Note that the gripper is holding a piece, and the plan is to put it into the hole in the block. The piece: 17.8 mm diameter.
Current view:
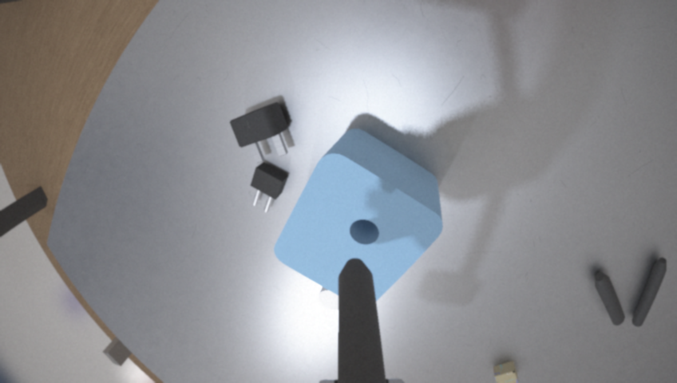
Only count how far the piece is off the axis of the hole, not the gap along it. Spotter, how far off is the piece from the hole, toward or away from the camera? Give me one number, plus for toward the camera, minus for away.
-5 mm
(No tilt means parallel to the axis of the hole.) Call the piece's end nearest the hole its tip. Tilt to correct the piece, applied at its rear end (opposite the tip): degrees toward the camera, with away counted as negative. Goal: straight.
-3°
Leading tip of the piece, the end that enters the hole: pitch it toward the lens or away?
Toward the lens
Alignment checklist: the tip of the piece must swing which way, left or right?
right
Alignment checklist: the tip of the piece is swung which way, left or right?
left
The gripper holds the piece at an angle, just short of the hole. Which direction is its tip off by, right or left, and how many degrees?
Left, 14 degrees
